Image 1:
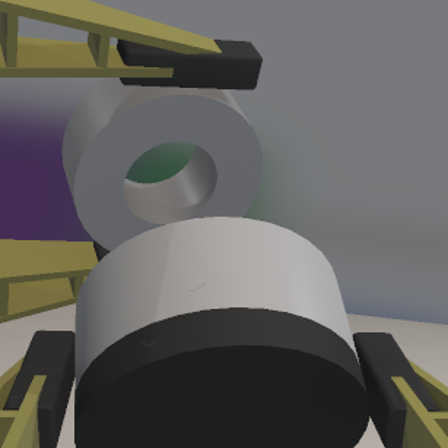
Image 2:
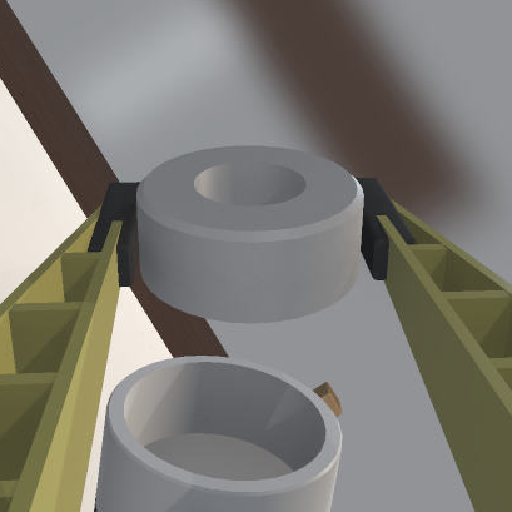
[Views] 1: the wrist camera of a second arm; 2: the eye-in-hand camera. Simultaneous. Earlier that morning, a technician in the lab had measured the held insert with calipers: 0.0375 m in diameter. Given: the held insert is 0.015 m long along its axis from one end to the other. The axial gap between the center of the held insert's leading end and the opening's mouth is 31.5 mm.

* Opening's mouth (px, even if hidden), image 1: (207, 310)
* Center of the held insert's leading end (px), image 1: (171, 184)
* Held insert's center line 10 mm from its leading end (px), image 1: (158, 156)
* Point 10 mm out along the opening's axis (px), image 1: (202, 266)
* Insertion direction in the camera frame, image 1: [0.09, 0.76, -0.64]
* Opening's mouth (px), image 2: (225, 412)
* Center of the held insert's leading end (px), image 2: (249, 259)
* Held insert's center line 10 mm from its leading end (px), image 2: (249, 207)
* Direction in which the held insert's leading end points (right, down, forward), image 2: [0.00, 0.94, 0.33]
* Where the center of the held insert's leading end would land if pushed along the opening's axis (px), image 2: (224, 425)
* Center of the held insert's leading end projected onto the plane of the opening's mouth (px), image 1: (184, 310)
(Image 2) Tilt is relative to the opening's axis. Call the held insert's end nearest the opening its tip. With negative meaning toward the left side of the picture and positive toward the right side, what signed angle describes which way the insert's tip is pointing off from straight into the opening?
+7°
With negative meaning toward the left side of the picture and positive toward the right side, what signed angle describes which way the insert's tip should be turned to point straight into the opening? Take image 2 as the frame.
-7°
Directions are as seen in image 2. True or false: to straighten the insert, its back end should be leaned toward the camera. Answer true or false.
false
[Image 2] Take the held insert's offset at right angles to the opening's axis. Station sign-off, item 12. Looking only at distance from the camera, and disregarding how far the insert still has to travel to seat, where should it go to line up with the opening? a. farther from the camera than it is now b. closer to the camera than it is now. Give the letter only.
a
